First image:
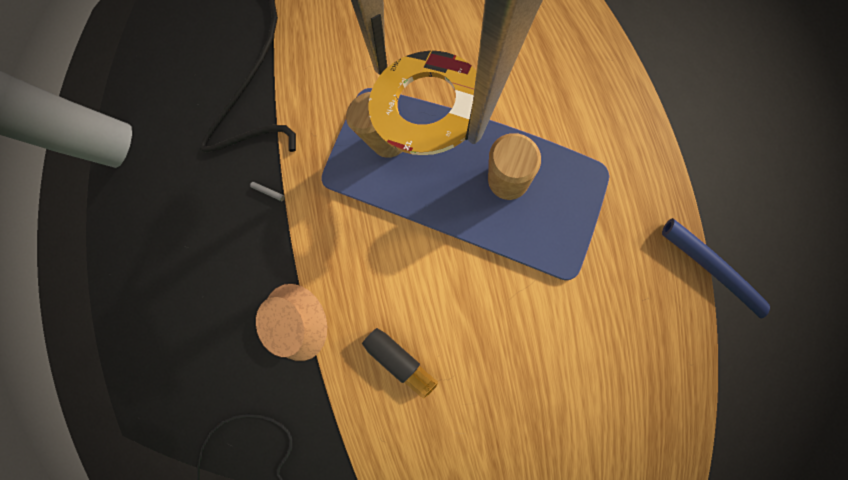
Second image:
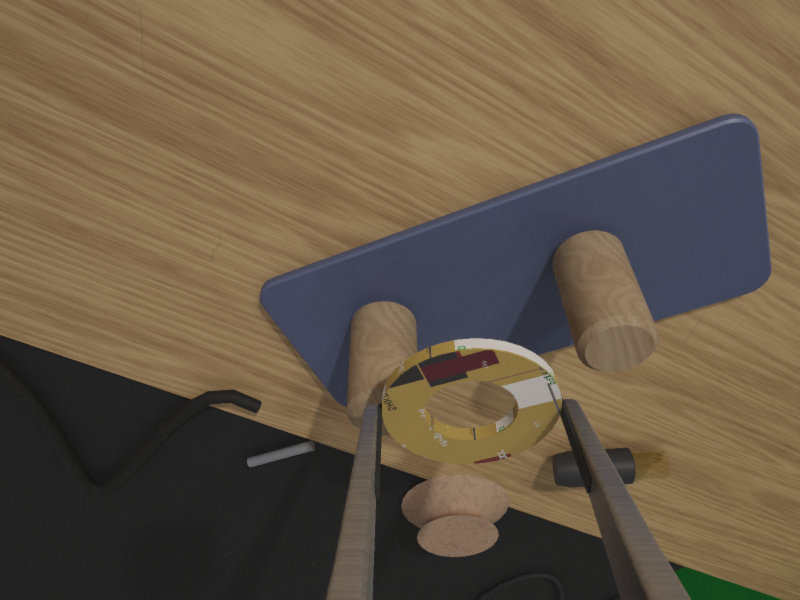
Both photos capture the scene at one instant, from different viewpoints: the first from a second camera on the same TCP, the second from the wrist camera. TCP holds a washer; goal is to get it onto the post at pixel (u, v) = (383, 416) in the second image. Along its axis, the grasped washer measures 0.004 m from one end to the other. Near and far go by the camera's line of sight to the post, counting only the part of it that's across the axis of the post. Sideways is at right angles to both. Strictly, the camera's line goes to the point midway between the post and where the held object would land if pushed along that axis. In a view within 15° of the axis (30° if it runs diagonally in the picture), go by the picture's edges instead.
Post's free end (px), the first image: (366, 110)
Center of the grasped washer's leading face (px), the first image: (426, 101)
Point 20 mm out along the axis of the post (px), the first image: (350, 91)
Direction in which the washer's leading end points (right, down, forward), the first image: [0.19, 0.07, 0.98]
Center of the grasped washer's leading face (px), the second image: (470, 399)
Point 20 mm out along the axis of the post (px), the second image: (383, 471)
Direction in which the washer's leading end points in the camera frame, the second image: [0.00, -0.67, 0.74]
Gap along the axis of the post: 9.7 mm
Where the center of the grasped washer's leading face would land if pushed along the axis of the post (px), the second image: (467, 374)
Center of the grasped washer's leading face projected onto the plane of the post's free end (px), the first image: (430, 111)
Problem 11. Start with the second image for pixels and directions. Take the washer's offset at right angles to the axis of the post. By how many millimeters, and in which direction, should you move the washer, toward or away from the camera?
18.0 mm away from the camera
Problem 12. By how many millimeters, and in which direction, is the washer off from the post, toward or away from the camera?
18.0 mm toward the camera
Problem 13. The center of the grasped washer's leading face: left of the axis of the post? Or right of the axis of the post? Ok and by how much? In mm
Right, 25.9 mm
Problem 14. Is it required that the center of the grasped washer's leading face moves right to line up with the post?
No
